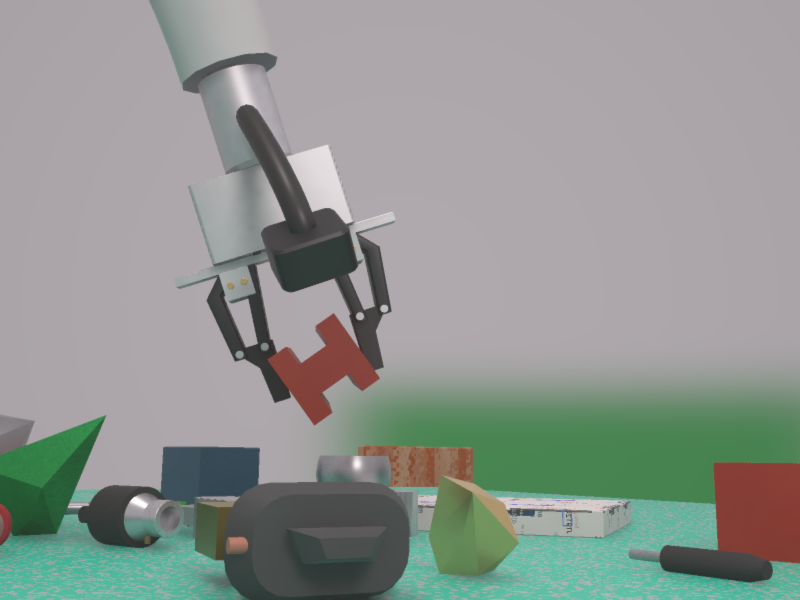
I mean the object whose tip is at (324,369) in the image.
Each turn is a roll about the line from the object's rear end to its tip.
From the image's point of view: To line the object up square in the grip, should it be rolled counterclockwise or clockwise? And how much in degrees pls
18° clockwise
